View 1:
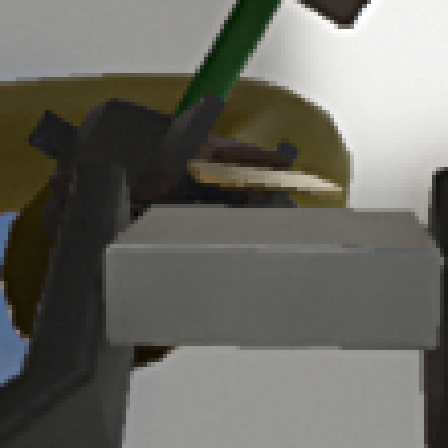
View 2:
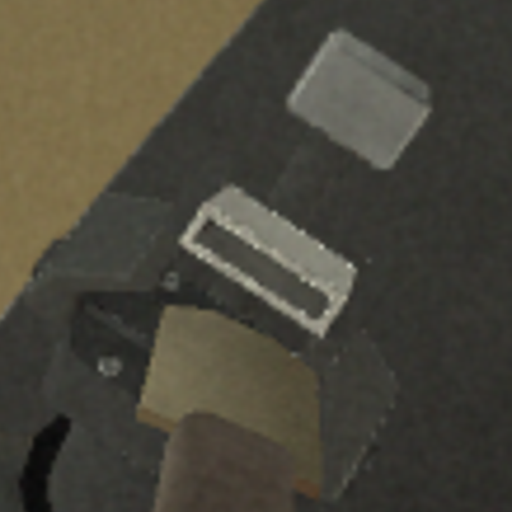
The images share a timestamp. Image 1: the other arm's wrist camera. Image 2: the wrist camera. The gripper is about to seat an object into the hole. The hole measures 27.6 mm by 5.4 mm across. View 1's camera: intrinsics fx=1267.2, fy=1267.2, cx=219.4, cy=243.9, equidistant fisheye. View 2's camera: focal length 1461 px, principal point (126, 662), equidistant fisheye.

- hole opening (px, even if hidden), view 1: (281, 246)
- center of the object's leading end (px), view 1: (276, 188)
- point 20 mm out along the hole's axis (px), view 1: (285, 223)
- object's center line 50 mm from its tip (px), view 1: (247, 171)
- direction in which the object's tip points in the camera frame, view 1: [0.07, 0.11, -0.99]
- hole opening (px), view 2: (263, 270)
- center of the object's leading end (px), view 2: (241, 327)
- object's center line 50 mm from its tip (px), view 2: (229, 459)
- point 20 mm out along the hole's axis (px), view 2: (250, 289)
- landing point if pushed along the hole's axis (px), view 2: (277, 271)
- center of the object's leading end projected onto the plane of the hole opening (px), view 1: (263, 235)

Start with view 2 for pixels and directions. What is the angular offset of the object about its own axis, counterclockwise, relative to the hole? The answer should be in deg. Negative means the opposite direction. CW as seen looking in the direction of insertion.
7

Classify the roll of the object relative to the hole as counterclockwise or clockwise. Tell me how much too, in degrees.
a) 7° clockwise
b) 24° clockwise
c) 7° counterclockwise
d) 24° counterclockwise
c

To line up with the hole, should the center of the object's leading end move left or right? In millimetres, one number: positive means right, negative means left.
-2.5

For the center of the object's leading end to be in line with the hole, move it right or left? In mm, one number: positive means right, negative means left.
-2.5

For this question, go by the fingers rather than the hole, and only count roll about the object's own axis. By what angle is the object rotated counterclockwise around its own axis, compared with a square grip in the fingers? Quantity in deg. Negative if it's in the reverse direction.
-25

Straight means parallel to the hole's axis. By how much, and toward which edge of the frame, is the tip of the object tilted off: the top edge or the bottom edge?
6° toward the top edge

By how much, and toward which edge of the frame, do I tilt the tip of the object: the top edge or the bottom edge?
6° toward the bottom edge

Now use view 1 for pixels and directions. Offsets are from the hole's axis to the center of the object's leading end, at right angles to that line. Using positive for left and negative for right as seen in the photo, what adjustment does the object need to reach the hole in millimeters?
-2.2 mm

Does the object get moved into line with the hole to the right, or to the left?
right
